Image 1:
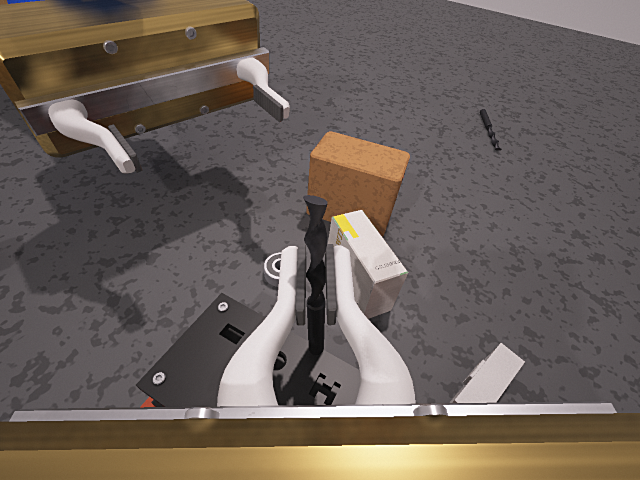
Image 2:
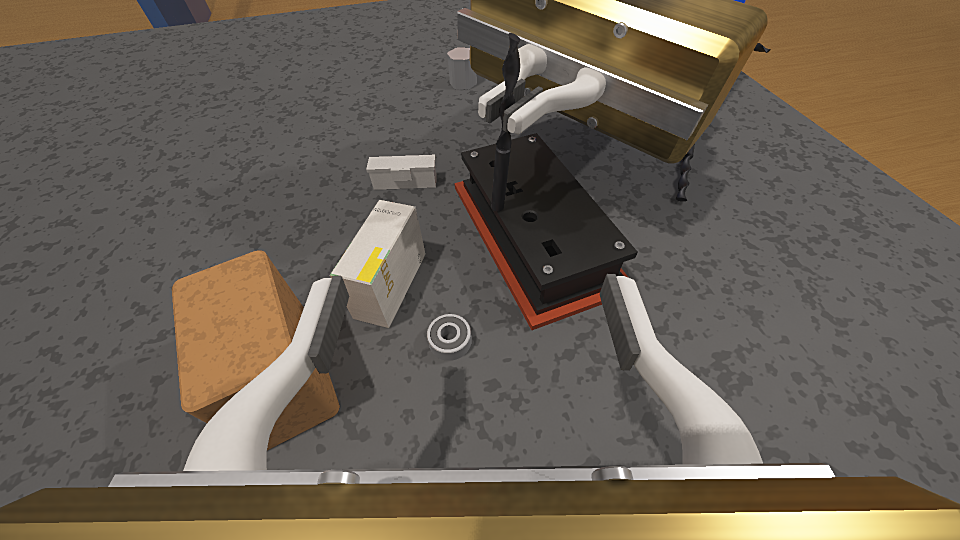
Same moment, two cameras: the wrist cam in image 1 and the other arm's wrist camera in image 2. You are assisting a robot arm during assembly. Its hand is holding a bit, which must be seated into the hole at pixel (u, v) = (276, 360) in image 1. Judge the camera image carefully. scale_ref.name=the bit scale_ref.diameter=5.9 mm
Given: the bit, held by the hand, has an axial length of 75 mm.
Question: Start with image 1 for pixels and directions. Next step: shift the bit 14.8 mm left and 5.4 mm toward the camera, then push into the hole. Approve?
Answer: No. Swing the bit's rear end 4.4° right, pivoting on its leading end. Then make that move, and slide it straight in.
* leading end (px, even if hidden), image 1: x=316, y=348
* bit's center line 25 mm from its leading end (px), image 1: x=316, y=315
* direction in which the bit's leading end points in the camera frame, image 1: [-0.01, 0.68, 0.73]
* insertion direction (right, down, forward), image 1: [-0.08, 0.68, 0.73]
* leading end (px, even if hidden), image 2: x=497, y=207
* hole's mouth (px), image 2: x=530, y=216
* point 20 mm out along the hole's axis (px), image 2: x=533, y=181
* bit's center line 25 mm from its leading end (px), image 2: x=501, y=164
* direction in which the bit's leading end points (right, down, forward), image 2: [-0.03, 0.58, 0.82]
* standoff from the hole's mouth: 0.3 mm
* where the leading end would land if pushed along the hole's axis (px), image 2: x=497, y=208
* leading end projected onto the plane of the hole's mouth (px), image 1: x=316, y=348
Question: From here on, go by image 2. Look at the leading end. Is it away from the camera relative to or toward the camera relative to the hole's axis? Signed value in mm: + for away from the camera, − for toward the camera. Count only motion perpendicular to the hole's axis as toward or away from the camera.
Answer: 4.3
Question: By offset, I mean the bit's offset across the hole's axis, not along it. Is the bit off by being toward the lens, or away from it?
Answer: Away from the lens, 4.3 mm.
